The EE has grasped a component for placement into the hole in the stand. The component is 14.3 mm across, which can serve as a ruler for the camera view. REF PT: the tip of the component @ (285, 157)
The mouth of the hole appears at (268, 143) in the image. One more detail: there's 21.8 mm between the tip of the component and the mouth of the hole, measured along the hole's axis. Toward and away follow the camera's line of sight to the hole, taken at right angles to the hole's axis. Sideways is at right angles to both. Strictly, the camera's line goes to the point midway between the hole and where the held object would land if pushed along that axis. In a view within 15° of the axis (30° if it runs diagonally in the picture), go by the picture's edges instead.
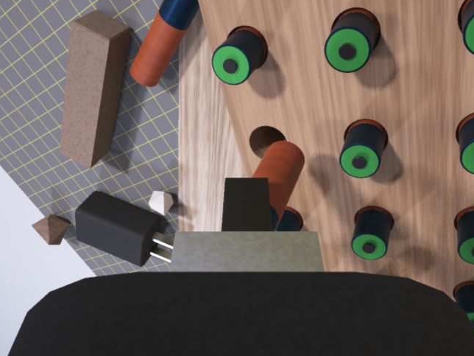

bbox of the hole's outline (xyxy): [249, 125, 287, 161]
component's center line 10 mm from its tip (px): (277, 173)
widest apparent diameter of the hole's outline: 40 px
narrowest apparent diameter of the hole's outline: 34 px
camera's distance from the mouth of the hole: 19.5 cm
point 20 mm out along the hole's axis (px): (253, 169)
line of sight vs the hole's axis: 33.9°
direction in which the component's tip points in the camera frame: [0.32, -0.60, 0.73]
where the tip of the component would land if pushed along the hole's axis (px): (299, 129)
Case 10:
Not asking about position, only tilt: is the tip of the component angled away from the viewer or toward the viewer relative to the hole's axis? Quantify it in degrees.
0.9° toward
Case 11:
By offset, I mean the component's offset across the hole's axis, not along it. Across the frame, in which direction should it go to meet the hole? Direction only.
left
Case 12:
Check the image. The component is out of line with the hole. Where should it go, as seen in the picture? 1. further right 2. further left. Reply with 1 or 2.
2
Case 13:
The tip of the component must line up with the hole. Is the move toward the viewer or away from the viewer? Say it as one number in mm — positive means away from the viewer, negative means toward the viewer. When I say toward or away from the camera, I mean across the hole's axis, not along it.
13.0
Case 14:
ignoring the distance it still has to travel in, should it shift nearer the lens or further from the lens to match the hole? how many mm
further from the lens, 13.0 mm
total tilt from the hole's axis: 0.9°
